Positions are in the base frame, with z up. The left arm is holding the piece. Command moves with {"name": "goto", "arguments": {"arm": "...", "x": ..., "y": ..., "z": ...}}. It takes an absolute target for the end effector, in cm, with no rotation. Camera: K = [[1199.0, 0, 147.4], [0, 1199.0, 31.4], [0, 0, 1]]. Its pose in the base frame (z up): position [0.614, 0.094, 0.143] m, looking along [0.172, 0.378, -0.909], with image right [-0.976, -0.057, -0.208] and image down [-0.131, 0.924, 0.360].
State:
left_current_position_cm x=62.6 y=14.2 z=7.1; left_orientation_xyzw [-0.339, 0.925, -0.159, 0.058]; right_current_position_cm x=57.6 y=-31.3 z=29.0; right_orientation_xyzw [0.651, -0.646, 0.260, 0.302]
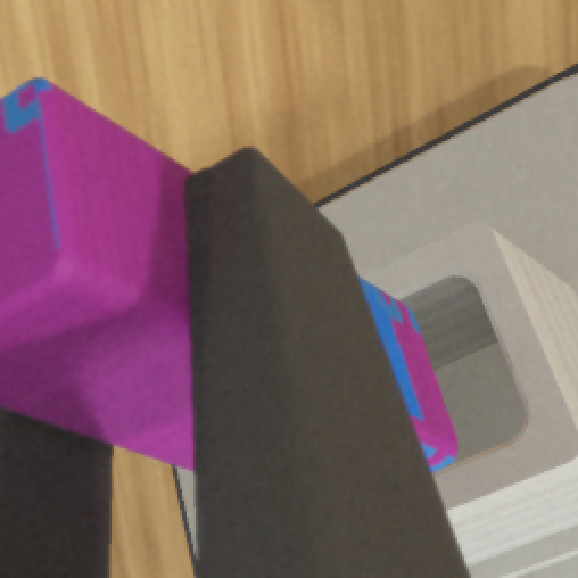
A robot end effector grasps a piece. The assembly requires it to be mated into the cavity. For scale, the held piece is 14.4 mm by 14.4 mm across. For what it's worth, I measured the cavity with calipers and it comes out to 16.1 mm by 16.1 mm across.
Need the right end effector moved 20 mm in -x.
{"name": "goto", "arguments": {"arm": "right", "x": 55.6, "y": -31.3, "z": 29.0}}
